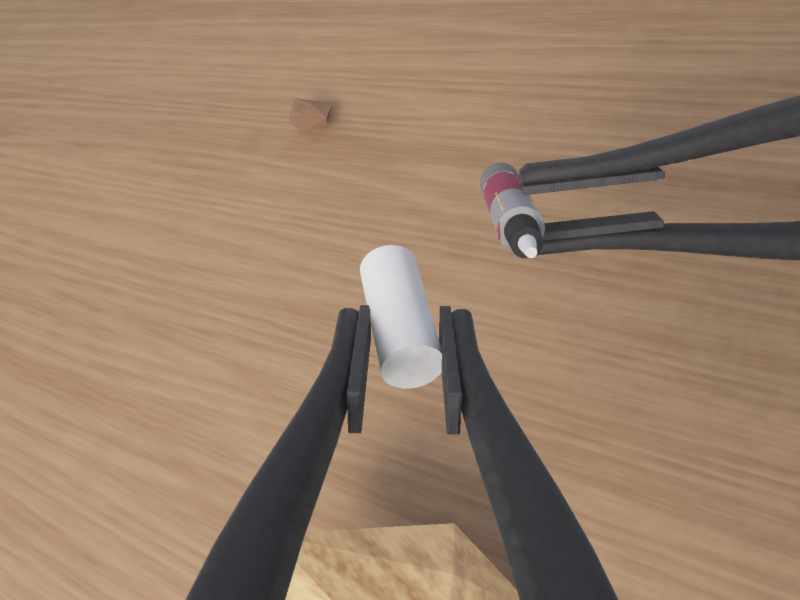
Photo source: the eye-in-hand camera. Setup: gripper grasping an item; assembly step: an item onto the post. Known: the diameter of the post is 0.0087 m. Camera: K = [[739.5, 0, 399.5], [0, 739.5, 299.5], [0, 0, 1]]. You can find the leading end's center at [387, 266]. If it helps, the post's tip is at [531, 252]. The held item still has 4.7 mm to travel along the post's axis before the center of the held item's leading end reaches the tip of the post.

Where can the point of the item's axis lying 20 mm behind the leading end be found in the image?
[403, 329]
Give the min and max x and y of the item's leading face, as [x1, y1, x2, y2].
[359, 244, 415, 286]
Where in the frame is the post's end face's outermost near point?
[530, 247]
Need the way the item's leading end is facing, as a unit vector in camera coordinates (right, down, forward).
[-0.17, -0.69, 0.70]
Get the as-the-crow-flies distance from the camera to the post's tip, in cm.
17.4 cm
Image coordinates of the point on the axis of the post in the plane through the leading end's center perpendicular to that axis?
[534, 259]
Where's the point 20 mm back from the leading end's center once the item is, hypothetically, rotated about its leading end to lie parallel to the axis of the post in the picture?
[385, 301]
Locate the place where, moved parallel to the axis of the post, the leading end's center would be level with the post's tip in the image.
[388, 258]
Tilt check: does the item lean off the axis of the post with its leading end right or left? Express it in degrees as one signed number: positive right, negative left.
-6
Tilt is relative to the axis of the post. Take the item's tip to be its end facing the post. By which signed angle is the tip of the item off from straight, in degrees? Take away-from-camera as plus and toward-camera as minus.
-22°
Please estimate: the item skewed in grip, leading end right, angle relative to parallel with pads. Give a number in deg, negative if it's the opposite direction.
-11
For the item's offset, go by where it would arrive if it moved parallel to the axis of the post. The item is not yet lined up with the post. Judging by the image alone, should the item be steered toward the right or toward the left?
Toward the right
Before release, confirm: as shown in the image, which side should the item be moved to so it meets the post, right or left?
Right
